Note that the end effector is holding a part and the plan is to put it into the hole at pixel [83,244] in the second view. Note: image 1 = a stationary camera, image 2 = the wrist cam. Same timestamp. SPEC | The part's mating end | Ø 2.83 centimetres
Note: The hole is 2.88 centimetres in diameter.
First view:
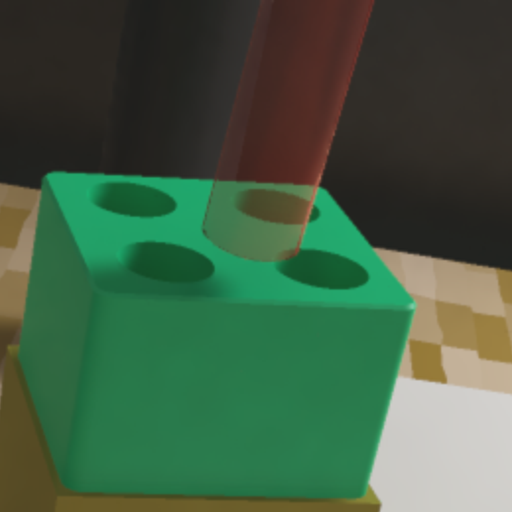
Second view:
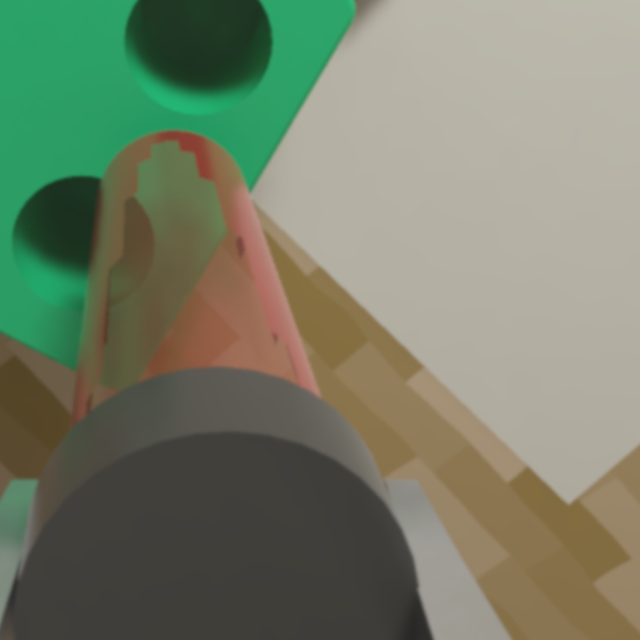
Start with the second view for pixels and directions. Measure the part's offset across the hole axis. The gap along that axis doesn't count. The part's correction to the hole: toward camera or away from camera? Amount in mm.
Away from camera, 16.9 mm.
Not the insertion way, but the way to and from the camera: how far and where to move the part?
16.9 mm farther from the camera
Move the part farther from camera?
Yes
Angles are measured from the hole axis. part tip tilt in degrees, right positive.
-4
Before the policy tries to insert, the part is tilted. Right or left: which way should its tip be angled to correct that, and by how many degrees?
Right, 4 degrees
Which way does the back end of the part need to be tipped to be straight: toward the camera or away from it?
The back end needs to be tipped away from the camera.
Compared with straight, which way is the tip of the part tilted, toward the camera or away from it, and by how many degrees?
Away from the camera, 2°
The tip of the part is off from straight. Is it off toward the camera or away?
away
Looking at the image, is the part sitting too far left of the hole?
No
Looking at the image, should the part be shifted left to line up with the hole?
Yes
